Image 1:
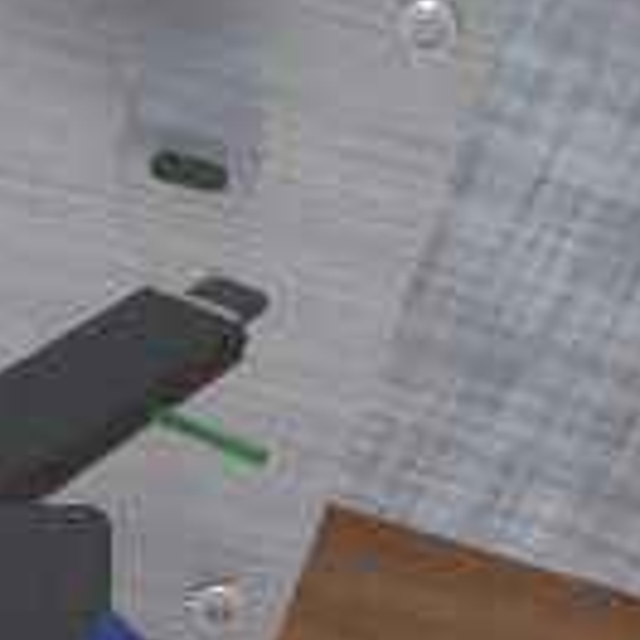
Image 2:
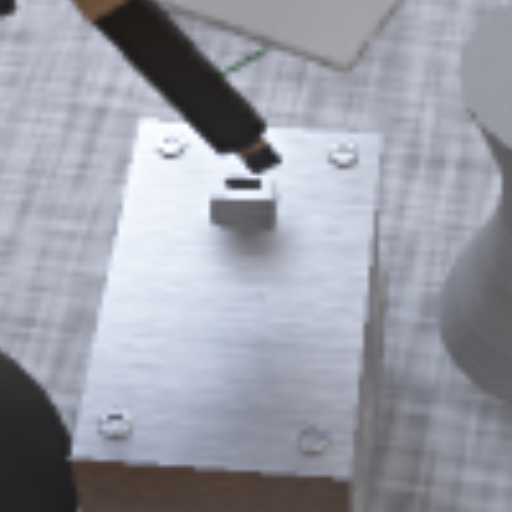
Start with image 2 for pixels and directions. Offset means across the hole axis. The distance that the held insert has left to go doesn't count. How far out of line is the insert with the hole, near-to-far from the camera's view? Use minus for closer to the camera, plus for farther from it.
-4 mm
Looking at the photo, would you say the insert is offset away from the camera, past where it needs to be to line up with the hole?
No
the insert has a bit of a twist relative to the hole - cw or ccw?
ccw
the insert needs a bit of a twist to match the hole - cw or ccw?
cw
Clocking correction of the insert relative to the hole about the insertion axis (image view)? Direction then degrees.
CW 10 deg
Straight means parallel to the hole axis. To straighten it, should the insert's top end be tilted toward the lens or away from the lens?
Toward the lens, 6 degrees.
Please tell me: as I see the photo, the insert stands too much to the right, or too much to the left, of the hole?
Too much to the right
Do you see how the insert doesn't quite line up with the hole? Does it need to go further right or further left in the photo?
It needs to go further left.
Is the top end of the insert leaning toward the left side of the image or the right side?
Left side
